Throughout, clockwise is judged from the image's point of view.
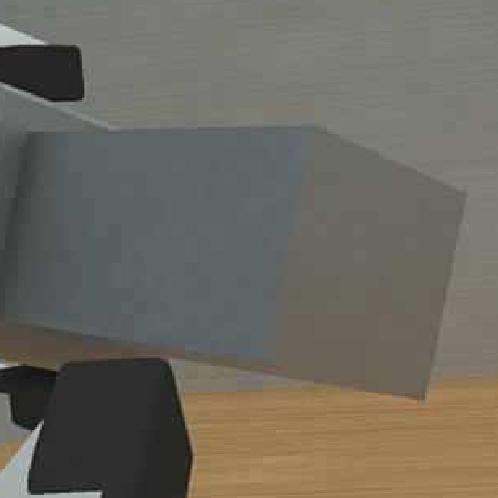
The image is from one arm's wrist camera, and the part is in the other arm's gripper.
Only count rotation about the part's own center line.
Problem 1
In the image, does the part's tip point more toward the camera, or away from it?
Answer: Toward

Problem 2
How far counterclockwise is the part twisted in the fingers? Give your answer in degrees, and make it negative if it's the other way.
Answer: -20

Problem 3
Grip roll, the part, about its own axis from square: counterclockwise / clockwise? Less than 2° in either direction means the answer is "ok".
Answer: Clockwise
